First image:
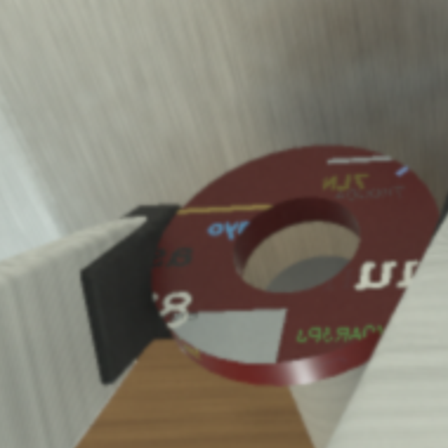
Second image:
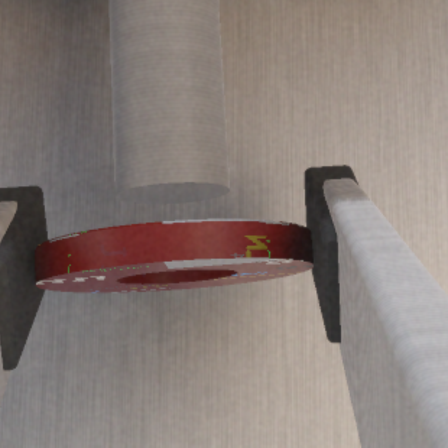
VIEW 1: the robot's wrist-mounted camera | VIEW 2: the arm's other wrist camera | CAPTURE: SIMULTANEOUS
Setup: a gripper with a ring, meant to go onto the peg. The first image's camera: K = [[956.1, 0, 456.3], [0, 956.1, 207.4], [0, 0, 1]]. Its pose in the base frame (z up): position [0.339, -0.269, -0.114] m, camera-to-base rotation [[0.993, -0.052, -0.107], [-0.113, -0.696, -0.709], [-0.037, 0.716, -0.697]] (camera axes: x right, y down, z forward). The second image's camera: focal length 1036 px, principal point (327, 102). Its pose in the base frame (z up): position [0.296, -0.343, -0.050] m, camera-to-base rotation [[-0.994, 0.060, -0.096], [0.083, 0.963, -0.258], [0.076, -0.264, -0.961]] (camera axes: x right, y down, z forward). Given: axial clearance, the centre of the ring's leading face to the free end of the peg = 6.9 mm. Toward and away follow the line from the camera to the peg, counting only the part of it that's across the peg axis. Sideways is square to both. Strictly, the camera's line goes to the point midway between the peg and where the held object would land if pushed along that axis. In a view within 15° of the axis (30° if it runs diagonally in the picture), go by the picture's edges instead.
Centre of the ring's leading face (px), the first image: (305, 267)
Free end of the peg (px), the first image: (316, 299)
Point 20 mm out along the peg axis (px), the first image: (282, 199)
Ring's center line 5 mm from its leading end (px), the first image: (296, 242)
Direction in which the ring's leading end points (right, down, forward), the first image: [0.11, 0.70, 0.71]
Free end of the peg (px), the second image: (172, 193)
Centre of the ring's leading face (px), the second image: (176, 241)
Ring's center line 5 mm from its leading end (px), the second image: (177, 276)
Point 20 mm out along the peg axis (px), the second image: (179, 335)
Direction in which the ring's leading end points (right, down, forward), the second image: [-0.08, -0.96, 0.26]
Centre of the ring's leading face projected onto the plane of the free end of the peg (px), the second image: (173, 193)
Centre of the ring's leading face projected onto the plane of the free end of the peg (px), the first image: (316, 299)
